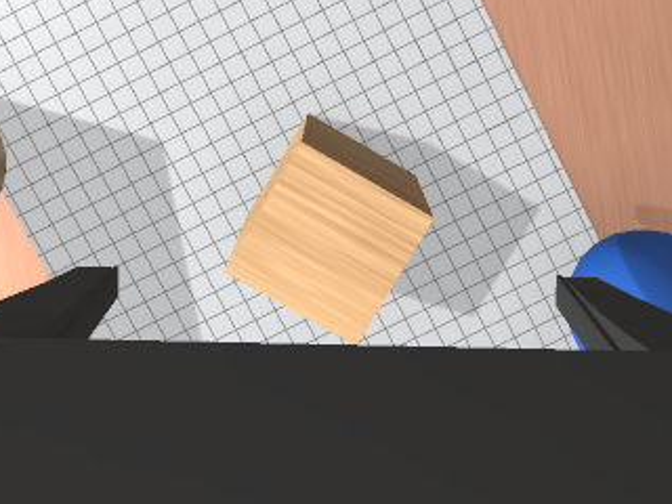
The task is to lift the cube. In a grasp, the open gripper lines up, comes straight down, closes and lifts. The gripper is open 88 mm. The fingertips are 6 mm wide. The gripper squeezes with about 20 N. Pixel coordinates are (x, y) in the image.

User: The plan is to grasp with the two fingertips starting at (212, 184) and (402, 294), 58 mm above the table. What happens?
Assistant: It's held firmly, and lifts cleanly.
